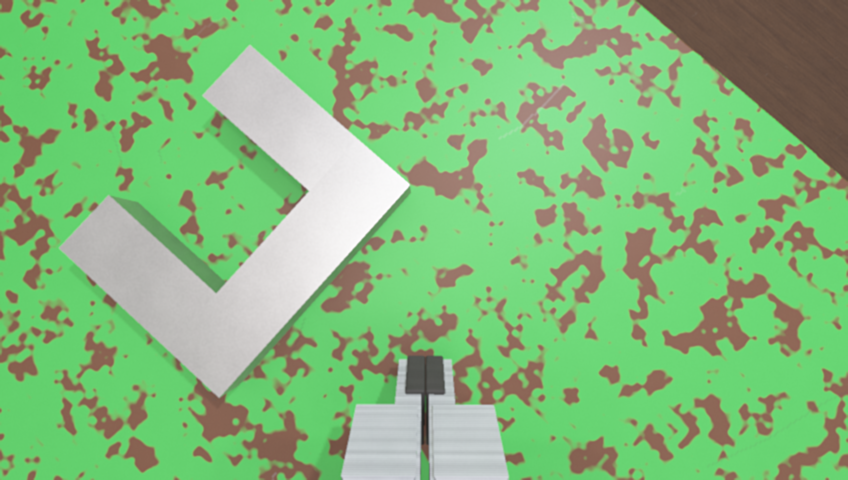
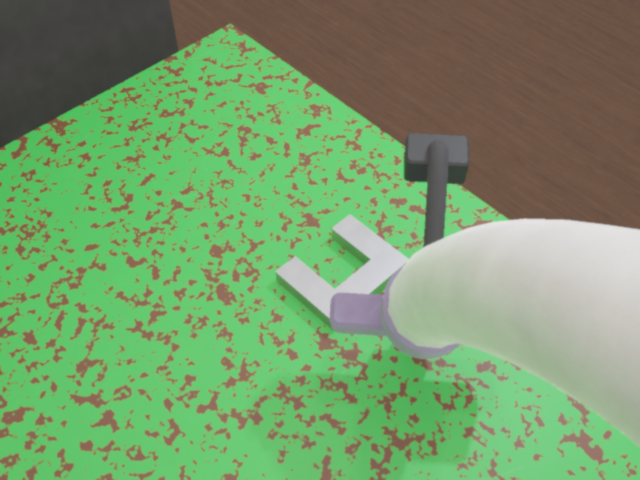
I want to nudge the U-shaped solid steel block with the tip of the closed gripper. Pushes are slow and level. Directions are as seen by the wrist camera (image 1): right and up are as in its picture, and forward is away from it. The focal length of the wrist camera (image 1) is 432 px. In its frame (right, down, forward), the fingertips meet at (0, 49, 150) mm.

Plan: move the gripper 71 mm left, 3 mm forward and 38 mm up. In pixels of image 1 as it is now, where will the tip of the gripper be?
(225, 271)

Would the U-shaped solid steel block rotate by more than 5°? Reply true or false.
true
